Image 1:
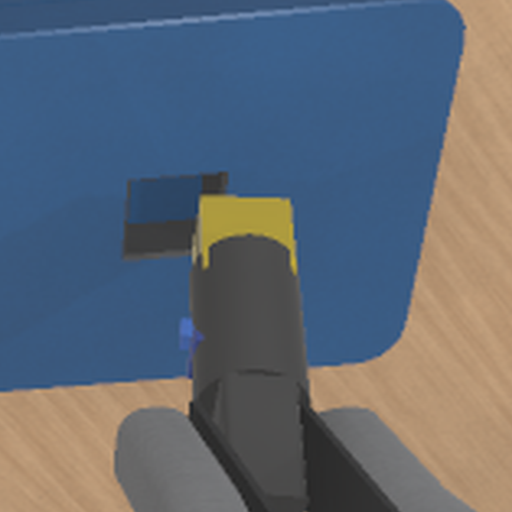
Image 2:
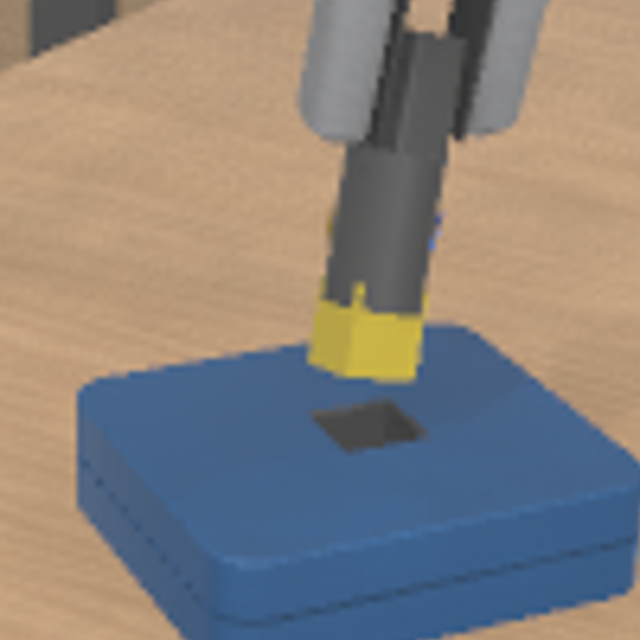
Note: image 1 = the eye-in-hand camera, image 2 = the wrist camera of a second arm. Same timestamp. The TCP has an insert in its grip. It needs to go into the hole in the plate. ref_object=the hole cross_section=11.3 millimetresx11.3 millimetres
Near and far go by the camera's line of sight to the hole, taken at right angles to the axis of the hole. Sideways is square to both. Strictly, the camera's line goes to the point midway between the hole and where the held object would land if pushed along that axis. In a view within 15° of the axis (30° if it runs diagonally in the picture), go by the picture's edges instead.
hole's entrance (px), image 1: (174, 217)
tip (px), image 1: (239, 224)
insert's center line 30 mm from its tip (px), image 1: (252, 428)
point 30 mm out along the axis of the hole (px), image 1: (248, 364)
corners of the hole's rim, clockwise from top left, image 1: (132, 183), (223, 175), (215, 250), (126, 257)
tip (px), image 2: (360, 372)
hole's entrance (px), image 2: (368, 424)
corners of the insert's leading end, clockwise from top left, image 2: (310, 364), (374, 368), (411, 381), (346, 377)
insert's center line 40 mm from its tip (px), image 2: (413, 54)
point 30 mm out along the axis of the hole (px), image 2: (383, 207)
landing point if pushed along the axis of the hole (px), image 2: (356, 447)
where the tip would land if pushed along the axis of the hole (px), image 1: (214, 178)

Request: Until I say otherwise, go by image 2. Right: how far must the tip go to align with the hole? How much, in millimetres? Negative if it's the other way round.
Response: +1

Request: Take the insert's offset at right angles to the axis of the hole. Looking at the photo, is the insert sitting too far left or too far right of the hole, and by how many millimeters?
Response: Too far left, 1 mm

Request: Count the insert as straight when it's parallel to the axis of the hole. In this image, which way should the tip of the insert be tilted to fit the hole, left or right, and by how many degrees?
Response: Right, 5 degrees

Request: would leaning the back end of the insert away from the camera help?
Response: no

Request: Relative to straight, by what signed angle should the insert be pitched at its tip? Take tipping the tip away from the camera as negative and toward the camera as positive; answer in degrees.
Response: -18°

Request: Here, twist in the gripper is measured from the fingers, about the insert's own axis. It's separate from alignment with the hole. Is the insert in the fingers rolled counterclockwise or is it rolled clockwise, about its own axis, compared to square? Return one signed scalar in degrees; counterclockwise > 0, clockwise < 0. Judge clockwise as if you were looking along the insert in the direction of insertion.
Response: +8

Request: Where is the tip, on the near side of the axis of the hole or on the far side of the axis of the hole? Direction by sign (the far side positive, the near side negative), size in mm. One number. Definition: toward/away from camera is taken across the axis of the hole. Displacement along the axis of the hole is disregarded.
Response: -7
